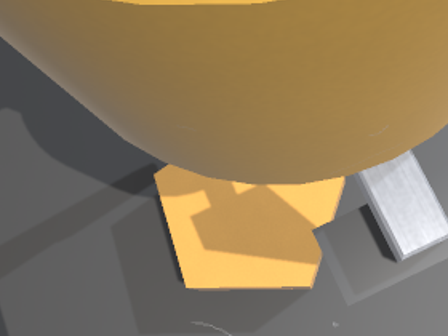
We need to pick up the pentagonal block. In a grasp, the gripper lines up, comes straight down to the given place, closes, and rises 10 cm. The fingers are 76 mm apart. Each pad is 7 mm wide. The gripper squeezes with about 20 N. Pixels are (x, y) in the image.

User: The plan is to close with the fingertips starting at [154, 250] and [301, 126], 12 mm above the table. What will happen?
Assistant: It's held firmly, and lifts cleanly.
